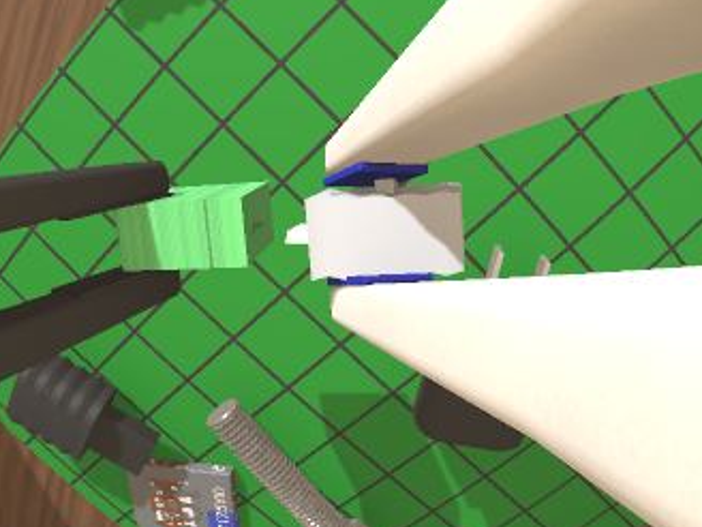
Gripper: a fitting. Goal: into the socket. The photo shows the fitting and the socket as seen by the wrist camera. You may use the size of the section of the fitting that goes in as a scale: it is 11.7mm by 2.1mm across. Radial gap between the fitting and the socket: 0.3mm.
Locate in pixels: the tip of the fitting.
(293, 232)

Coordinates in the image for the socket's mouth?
(259, 220)

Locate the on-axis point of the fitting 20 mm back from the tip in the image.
(396, 227)

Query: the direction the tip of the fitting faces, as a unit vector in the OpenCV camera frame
[-0.97, 0.05, 0.22]

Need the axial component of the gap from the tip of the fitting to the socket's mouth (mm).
7

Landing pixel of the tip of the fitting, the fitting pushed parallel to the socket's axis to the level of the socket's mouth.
(260, 234)

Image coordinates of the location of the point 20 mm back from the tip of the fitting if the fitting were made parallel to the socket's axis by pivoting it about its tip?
(397, 227)

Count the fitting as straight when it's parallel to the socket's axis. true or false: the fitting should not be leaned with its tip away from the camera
true

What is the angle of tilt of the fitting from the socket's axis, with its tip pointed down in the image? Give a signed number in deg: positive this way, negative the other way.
0
